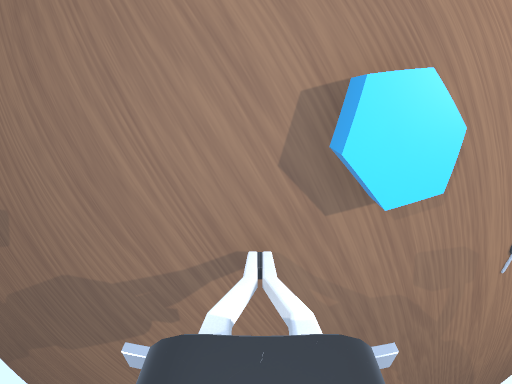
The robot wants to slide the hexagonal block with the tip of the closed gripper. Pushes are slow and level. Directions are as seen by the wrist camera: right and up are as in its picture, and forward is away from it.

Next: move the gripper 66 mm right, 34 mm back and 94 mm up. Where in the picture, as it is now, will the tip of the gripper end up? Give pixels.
(379, 96)

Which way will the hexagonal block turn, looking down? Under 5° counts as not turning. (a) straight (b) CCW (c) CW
c

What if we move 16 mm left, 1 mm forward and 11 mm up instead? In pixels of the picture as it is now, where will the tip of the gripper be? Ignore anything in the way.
(234, 240)

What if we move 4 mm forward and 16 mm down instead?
(259, 278)

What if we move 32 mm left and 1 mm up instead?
(209, 255)

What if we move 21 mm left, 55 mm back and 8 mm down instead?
(212, 304)
